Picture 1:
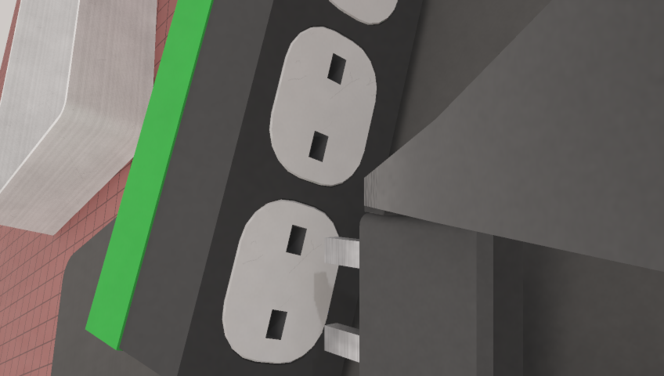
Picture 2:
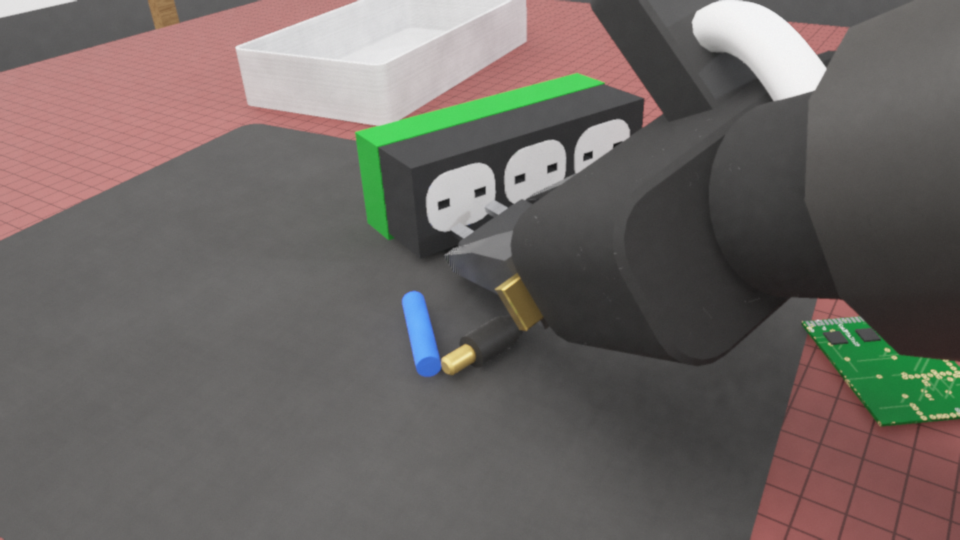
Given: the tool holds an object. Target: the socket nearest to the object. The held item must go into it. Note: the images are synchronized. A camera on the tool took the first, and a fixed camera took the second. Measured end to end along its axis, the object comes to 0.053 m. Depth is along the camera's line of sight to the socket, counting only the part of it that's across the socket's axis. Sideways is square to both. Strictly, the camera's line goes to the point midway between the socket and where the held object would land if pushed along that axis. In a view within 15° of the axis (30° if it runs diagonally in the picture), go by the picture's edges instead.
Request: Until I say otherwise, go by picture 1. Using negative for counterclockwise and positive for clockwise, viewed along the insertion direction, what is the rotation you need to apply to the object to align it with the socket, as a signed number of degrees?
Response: +15°
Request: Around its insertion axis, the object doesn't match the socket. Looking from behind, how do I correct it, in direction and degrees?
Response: Clockwise by 15°
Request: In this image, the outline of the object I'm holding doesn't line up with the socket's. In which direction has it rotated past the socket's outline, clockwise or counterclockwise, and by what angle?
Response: Counterclockwise, 15°.
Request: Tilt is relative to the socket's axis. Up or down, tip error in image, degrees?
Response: Down 2°
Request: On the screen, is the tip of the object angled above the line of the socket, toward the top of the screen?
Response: No
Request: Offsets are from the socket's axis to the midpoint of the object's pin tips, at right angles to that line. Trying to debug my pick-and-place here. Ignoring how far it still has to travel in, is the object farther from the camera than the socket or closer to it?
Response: Farther
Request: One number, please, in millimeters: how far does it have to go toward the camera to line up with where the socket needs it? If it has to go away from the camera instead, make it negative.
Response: +7.3 mm
